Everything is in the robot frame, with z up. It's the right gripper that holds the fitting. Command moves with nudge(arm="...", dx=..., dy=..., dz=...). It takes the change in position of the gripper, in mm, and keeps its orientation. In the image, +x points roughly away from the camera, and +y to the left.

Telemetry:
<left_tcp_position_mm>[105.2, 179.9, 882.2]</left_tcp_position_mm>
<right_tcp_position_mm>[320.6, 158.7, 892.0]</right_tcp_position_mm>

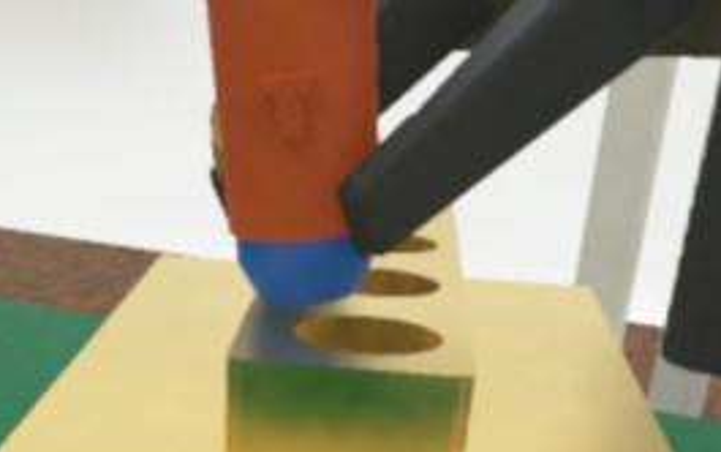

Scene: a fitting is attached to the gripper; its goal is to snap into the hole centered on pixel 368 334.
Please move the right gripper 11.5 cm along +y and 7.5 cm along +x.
nudge(arm="right", dx=75.0, dy=115.0, dz=0.0)
